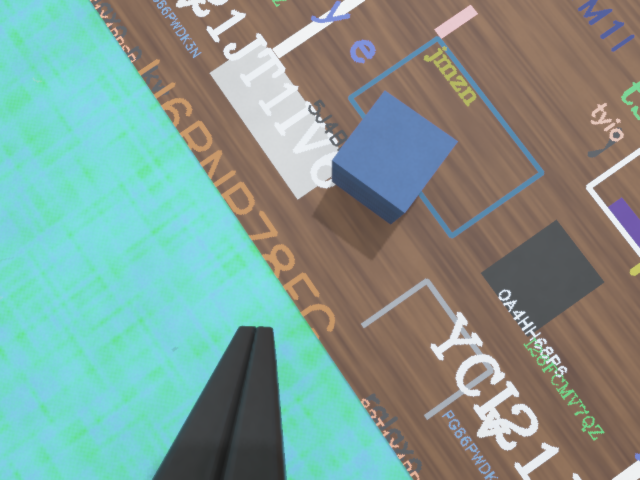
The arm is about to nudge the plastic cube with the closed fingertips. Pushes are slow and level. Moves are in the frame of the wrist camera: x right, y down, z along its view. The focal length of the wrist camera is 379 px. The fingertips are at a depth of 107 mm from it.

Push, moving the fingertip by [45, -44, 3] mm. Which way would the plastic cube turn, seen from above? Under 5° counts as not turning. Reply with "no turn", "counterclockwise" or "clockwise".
counterclockwise
